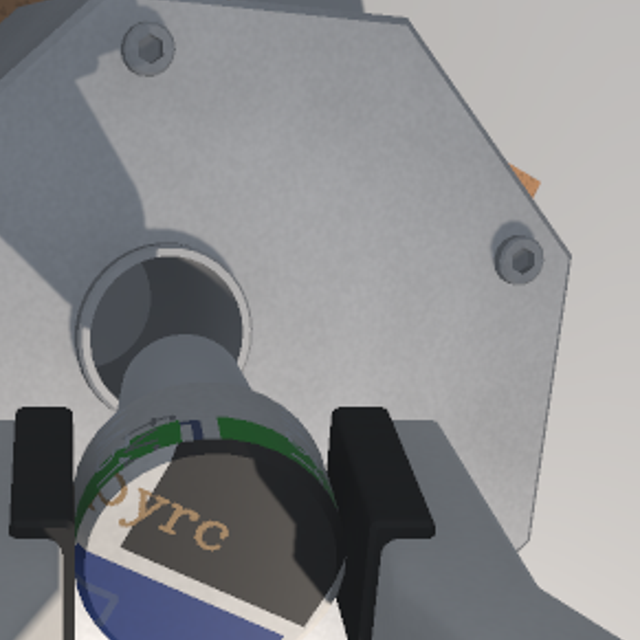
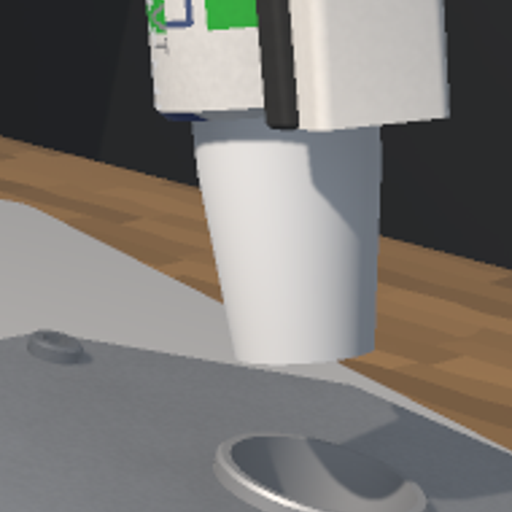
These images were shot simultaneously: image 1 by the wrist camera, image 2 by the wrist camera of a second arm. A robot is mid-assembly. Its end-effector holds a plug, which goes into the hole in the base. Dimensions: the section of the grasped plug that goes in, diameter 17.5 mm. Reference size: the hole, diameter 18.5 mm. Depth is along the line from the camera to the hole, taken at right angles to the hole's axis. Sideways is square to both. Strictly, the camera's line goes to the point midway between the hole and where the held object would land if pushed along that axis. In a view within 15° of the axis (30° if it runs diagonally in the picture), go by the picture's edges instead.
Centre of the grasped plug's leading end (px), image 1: (182, 391)
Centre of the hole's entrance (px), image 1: (167, 336)
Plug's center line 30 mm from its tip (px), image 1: (203, 524)
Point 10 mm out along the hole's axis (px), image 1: (195, 348)
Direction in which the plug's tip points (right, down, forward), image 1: [0.00, -0.48, 0.88]
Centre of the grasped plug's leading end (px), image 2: (304, 352)
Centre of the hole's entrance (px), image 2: (323, 474)
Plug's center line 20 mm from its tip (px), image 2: (287, 148)
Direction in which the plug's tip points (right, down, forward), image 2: [0.10, 0.99, 0.08]
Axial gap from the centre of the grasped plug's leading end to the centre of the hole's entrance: 11.5 mm
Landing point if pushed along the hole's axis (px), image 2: (276, 461)
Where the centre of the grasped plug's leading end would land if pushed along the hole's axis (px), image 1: (151, 374)
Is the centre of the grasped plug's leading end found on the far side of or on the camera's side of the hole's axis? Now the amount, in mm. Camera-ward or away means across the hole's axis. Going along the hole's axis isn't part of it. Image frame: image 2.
Far side, 0.1 mm
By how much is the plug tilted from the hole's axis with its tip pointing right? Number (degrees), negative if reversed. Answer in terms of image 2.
+19
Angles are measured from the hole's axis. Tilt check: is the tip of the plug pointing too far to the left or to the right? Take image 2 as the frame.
right
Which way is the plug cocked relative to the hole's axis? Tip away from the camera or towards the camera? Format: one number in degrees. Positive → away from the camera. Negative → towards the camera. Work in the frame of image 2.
-7
